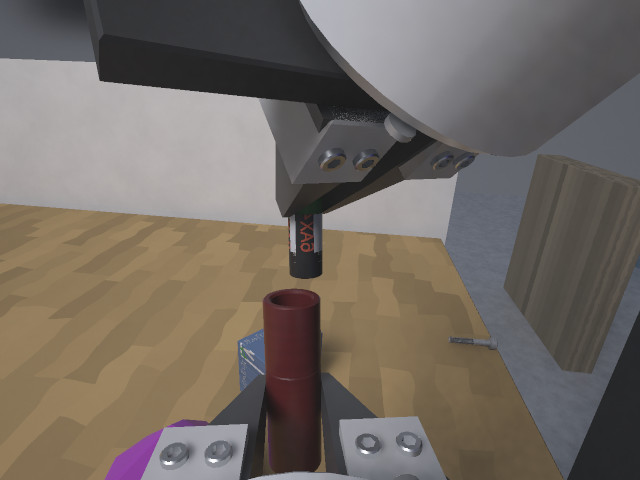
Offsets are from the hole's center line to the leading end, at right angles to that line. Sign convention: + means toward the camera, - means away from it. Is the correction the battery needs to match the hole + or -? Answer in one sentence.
The correction is +.
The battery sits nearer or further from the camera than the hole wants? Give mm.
Further, 13.9 mm.
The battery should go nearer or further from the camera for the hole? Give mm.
Nearer, 13.9 mm.
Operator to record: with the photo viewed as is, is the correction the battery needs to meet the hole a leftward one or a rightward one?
Leftward
